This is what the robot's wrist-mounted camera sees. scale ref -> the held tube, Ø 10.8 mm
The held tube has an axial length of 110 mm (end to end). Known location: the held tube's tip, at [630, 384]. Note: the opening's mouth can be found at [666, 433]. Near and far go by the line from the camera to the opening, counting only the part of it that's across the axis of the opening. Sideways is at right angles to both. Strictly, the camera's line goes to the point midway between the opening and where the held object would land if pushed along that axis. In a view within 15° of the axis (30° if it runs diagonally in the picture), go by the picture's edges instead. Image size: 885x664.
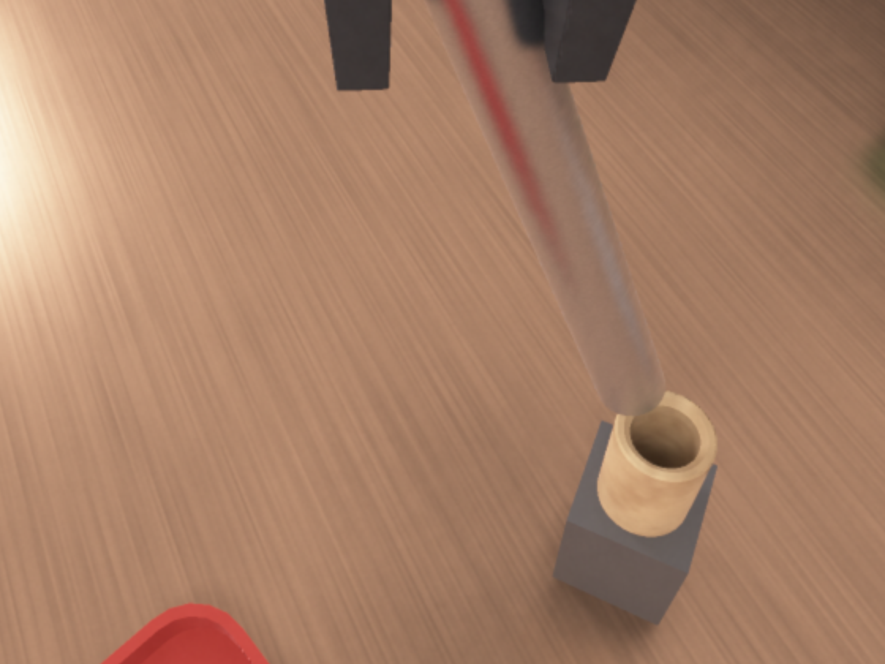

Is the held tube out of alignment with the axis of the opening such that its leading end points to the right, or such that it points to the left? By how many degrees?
15° right

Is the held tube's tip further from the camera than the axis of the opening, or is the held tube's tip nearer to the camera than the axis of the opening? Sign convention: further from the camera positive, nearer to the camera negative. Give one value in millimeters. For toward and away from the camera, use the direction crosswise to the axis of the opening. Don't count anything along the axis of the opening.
1.6

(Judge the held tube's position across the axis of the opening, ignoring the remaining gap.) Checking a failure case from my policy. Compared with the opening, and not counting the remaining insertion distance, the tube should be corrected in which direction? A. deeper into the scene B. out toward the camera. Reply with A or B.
B

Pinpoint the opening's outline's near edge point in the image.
[656, 462]

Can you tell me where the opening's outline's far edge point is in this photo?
[675, 405]

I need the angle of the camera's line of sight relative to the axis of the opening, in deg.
27

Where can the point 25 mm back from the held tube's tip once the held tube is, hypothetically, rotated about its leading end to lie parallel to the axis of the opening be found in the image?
[654, 305]

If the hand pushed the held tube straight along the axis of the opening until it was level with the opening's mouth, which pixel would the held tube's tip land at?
[623, 407]
